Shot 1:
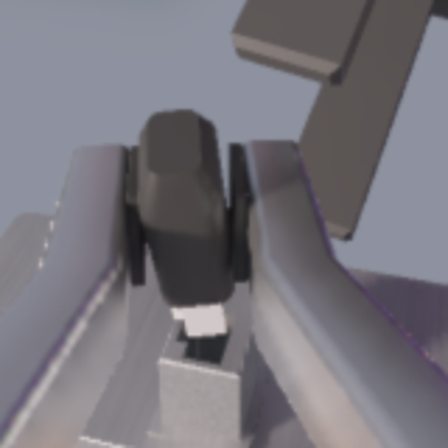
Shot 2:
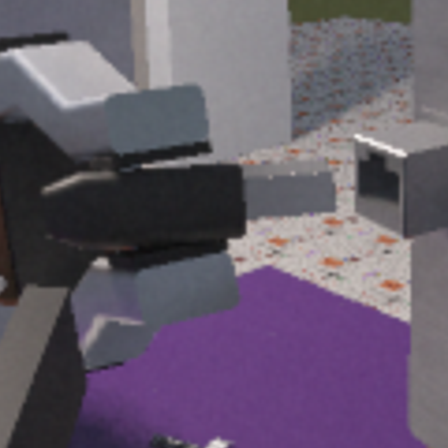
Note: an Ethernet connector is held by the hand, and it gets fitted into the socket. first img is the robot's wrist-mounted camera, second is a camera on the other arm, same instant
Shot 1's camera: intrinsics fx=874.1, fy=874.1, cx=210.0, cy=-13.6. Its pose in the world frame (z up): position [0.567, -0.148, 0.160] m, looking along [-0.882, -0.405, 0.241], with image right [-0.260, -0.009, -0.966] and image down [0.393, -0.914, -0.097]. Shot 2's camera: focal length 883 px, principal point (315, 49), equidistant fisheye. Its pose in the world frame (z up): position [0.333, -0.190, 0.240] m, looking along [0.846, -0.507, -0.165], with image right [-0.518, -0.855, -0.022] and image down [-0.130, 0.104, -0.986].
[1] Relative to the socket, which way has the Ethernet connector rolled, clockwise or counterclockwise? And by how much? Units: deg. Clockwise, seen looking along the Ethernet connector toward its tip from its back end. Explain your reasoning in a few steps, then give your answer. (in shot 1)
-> Across its tip, its midline runs from (180, 306) to (230, 301)
Matched to the socket, that would run from (181, 299) to (229, 308)
So it's rolled about 17° counterclockwise
Answer: 17° counterclockwise

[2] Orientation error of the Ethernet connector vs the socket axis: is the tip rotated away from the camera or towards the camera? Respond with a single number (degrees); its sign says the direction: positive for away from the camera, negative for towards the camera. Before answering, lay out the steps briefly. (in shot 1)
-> Tip at (205, 304)
30 mm back along its center line: (186, 206)
If it were straight, that would be at (203, 163)
The difference has a component of 34.6 px towards the camera
At about 3.84 px/mm, that's 34.6 / 3.84 = 9.0 mm
Its back end leans asin(9.0 / 30) = 17° that way, so its tip points away from the camera
Answer: 17

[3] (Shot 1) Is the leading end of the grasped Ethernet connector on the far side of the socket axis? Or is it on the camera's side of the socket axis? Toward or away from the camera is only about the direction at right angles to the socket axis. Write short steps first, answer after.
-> Shot 1: tip at (205, 304), socket at (210, 335)
Shot 2: tip at (328, 191), socket at (377, 185)
Let g be the gap along the axis, d the offset away from shot 1's camera, and s the offset to the right in shot 1
s ≈ -0.7 mm
In shot 1 it looks 5.3 mm out along the axis: 0.7 g + 0.72 d = 5.3
In shot 2 it looks 8.2 mm out along the axis: 0.84 g - 0.54 d + 0.06 s = 8.2
Solving: g = 9.0 mm, d = -1.3 mm
Answer: Camera's side

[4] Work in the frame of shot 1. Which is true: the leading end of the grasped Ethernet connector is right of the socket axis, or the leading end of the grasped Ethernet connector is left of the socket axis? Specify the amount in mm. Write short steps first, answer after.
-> Tip at (205, 304), socket at (210, 335)
Gap along the axis ≈ 9.0 mm
Pushed straight in, it lands at (206, 341)
Its miss has a component of 4.0 px left
Scale that way ≈ 5.48 px/mm
Offset = 4.0 / 5.48 = 0.7 mm
Answer: 0.7 mm left
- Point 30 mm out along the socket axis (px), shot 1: (208, 202)
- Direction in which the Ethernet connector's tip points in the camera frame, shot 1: [0.10, 0.75, 0.66]
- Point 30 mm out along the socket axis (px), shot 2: (217, 220)
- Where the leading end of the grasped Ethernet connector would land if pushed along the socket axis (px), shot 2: (372, 181)

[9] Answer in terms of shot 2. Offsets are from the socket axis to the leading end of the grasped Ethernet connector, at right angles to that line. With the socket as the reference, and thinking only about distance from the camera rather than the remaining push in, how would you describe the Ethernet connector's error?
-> Further from the camera than the target
